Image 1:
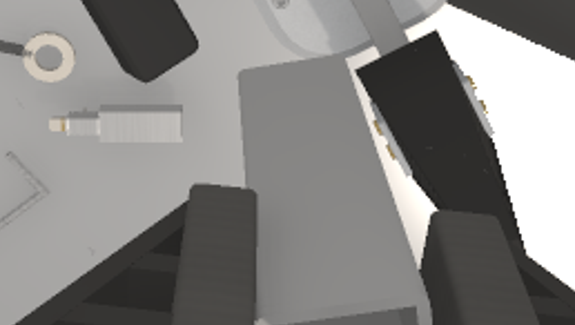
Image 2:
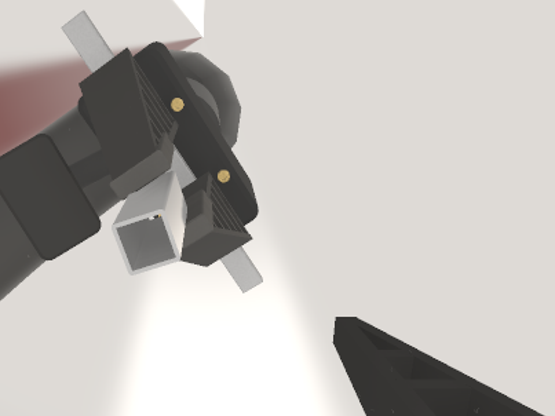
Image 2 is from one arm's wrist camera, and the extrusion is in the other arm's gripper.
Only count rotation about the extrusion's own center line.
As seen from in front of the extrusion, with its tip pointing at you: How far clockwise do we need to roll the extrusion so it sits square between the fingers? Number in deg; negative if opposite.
-15.2
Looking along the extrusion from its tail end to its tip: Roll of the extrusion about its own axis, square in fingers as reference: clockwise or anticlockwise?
Anticlockwise
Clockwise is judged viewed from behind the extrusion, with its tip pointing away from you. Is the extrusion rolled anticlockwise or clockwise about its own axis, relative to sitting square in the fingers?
Anticlockwise
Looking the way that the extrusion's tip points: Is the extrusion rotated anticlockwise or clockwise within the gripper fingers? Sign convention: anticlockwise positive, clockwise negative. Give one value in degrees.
15.2
